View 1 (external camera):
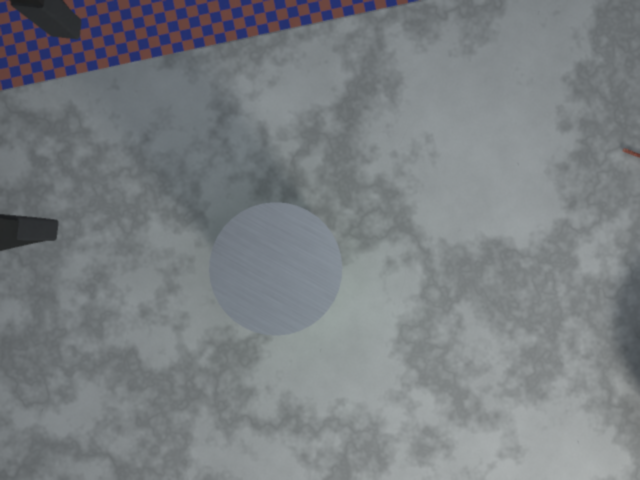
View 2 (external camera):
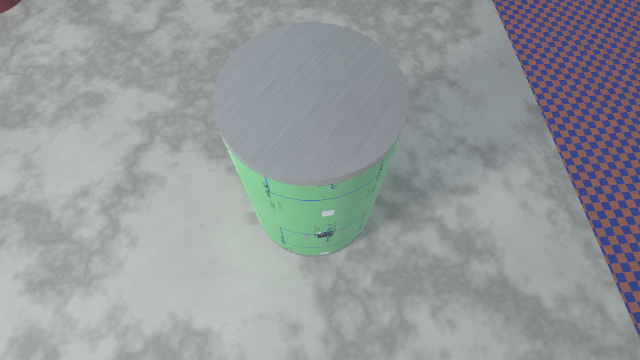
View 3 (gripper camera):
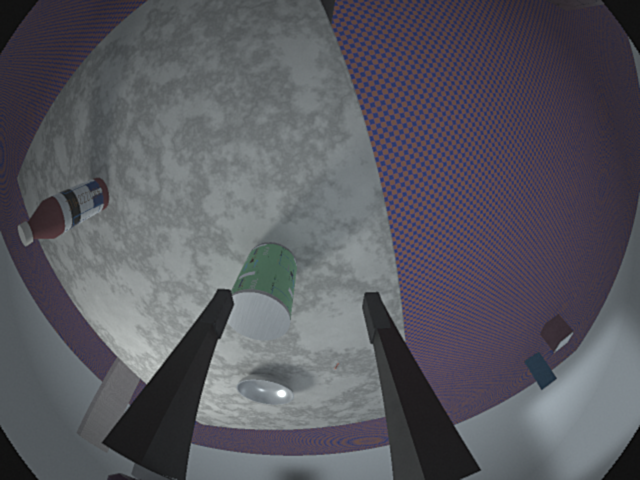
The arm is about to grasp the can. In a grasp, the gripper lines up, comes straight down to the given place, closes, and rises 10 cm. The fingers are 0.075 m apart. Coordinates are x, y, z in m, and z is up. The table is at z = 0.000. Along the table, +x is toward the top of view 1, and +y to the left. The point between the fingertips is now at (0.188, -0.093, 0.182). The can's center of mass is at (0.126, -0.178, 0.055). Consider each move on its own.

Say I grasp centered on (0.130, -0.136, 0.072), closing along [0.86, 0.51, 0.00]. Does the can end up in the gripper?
No.

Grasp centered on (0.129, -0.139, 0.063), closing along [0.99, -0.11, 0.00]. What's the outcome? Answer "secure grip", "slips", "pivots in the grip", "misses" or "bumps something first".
slips

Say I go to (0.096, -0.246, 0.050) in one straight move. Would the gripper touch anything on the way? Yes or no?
Yes

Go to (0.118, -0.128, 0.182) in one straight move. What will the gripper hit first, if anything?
Nothing

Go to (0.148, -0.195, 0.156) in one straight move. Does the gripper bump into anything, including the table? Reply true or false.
false
